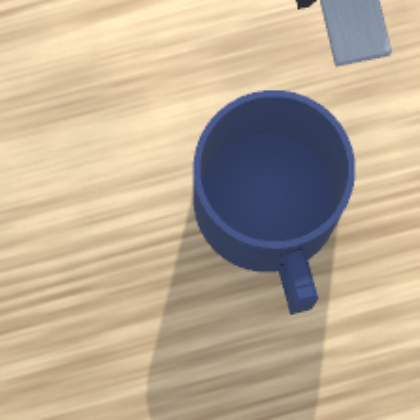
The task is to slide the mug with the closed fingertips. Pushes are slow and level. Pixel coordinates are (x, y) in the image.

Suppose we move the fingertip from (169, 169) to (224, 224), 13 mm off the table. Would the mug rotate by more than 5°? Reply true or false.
true
